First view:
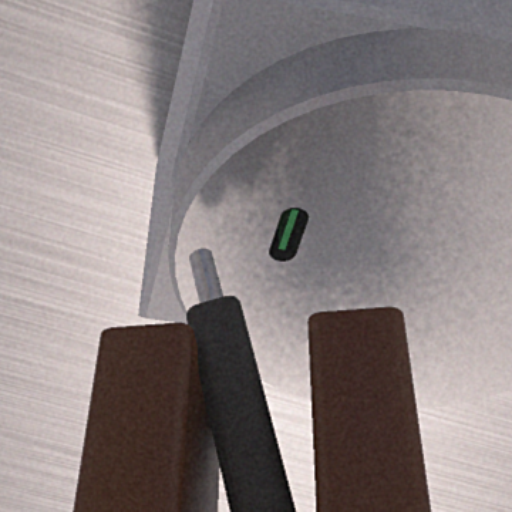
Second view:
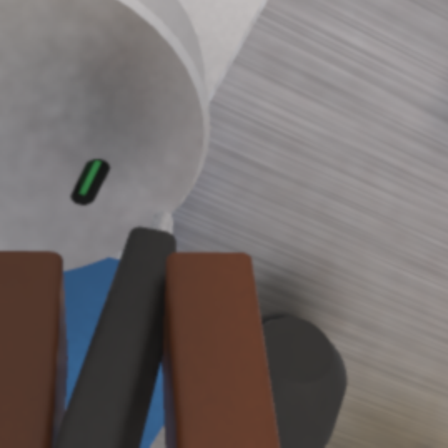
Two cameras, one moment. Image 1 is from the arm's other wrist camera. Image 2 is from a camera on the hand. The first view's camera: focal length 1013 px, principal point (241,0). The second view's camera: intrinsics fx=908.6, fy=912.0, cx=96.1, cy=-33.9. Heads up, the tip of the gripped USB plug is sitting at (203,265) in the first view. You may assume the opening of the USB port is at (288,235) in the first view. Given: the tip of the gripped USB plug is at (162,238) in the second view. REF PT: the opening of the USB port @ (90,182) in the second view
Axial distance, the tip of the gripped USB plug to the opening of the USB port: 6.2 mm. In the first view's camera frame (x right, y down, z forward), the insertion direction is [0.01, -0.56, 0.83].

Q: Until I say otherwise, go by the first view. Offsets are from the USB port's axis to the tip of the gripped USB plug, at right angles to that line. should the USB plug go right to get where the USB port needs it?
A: yes
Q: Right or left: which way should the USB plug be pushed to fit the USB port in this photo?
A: It should be pushed to the right.
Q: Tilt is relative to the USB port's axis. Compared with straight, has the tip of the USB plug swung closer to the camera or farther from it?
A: closer
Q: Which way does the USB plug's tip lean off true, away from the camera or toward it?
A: Toward
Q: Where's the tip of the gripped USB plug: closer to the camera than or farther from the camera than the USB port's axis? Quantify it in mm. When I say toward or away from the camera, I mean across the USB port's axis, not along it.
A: 2 mm closer
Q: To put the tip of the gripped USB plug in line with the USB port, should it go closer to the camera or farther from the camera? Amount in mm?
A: 2 mm farther
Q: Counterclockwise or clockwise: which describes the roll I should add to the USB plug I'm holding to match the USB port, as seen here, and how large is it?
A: Clockwise, 20°.
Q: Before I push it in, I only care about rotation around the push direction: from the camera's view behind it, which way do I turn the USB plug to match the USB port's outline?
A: Clockwise
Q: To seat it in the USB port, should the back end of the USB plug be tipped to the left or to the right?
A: left
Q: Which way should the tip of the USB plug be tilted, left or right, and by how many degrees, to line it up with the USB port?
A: Right, 15 degrees
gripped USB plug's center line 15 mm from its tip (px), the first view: (236,400)
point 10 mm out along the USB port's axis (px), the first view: (290,306)
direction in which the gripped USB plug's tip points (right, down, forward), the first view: [-0.24, -0.72, 0.65]
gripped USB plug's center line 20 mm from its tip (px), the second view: (128,353)
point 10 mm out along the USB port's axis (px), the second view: (88,246)
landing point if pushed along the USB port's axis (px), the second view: (160,199)
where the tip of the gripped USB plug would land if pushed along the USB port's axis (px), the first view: (205,222)
